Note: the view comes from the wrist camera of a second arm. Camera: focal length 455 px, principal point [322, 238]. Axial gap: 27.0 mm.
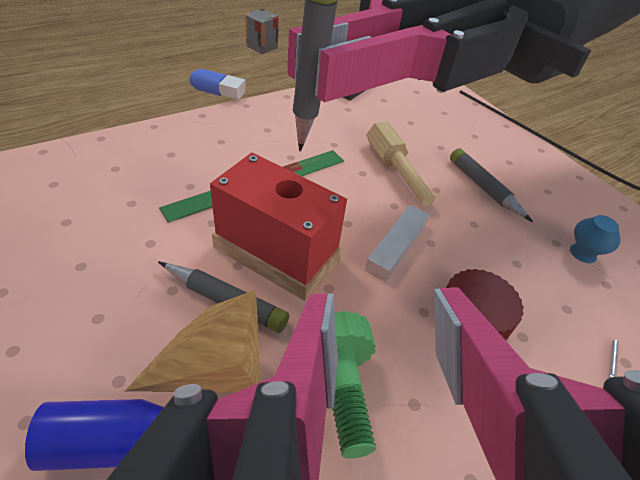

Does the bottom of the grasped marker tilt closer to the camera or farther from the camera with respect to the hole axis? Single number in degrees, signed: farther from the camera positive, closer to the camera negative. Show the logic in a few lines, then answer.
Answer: Bottom at [300, 150]
50 mm back along its center line: [312, 62]
If it were straight, that would be at [306, 56]
The difference has a component of 4.7 px closer to the camera
At about 1.07 px/mm, that's 4.7 / 1.07 = 4.4 mm
Its top leans asin(4.4 / 50) = 5° that way, so its bottom points farther from the camera
So: 5

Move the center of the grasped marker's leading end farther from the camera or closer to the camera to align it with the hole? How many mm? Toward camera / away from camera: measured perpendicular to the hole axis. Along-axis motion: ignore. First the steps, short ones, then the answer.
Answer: Bottom at [300, 150], hole at [289, 189]
Gap along the axis ≈ 27.0 mm
Pushed straight in, it lands at [297, 190]
Its miss has a component of 0.7 px closer to the camera
Scale that way ≈ 1.18 px/mm
Offset = 0.7 / 1.18 = 0.6 mm
So: 0.6 mm farther

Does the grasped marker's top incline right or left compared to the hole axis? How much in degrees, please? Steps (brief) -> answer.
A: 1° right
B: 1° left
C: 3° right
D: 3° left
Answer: Bottom at [300, 150]
50 mm back along its center line: [312, 62]
If it were straight, that would be at [306, 56]
The difference has a component of 6.3 px right
At about 2.31 px/mm, that's 6.3 / 2.31 = 2.7 mm
Its top leans asin(2.7 / 50) = 3° that way, so its bottom points left
So: C

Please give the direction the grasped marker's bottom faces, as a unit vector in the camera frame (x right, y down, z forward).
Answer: [-0.15, 0.61, 0.78]

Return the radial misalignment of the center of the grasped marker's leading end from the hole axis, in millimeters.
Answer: 4.7
